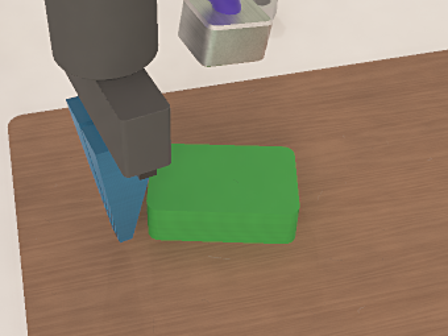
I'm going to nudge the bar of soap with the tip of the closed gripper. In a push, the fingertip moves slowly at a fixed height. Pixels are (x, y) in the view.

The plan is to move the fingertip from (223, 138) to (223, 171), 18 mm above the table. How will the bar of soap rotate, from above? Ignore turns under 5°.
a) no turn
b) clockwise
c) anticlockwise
a

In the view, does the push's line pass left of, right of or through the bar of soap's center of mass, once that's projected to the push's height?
Through it

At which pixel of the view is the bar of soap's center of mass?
(222, 192)

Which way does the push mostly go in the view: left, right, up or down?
down
